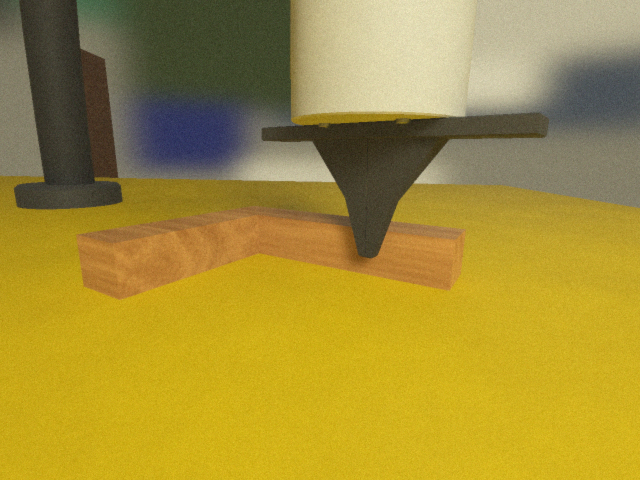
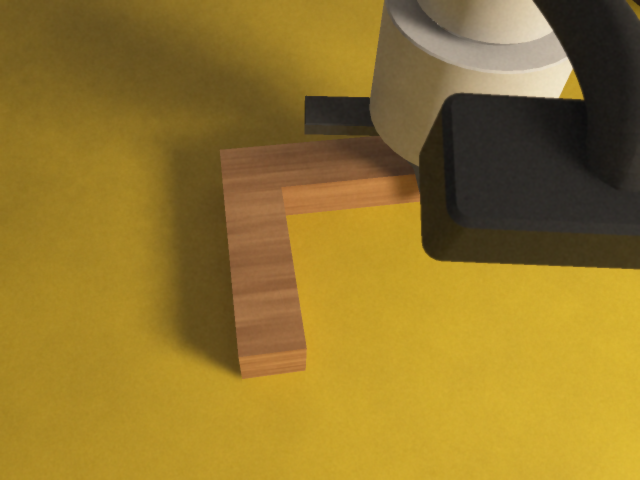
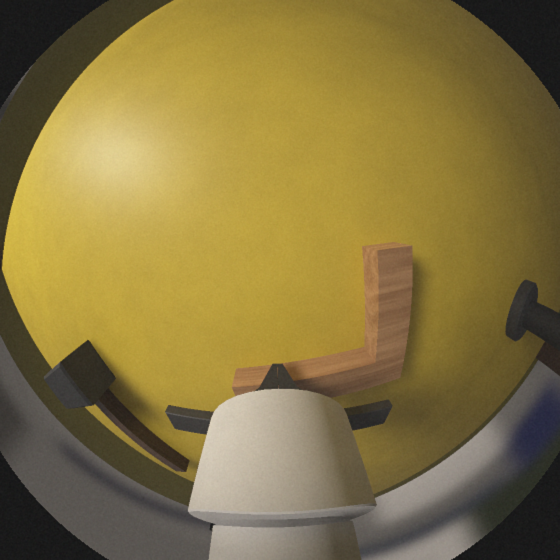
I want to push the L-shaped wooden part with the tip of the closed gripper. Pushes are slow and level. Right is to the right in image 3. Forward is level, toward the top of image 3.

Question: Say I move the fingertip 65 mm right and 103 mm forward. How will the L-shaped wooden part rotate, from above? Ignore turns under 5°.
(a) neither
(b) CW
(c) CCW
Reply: a
